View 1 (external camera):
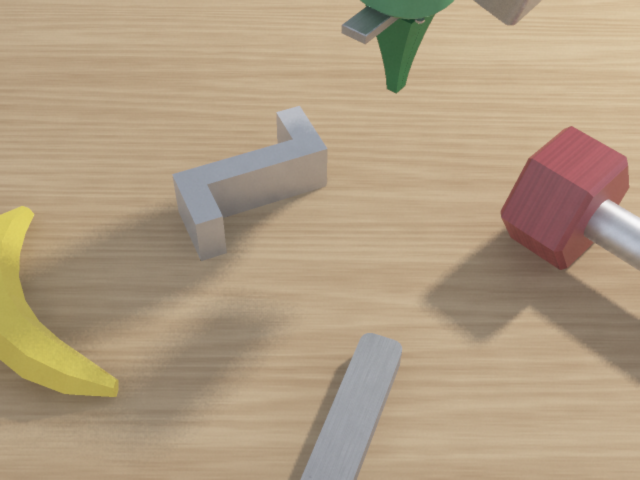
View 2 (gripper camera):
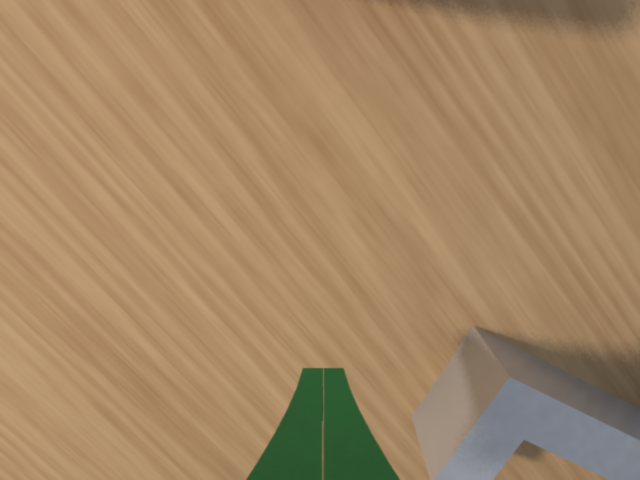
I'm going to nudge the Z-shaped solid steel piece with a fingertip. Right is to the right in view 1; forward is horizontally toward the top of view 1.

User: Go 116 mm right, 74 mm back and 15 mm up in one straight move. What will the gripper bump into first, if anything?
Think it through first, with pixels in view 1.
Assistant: Path of the gripper's tip: (395, 88) to (622, 156)
Height above the table: 49 mm to 64 mm
After 98 mm, a finger hits the dumbbell at (552, 139).
Answer: The dumbbell
